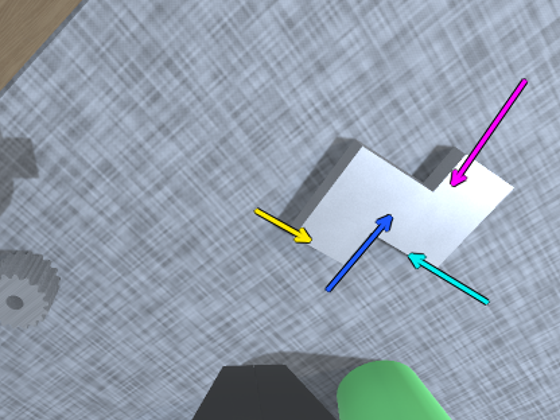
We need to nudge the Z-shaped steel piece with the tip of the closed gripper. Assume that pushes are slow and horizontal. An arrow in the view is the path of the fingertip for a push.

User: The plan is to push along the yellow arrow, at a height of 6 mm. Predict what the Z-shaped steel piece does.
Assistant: It slides, and turns counterclockwise by about 15° (seen from above).
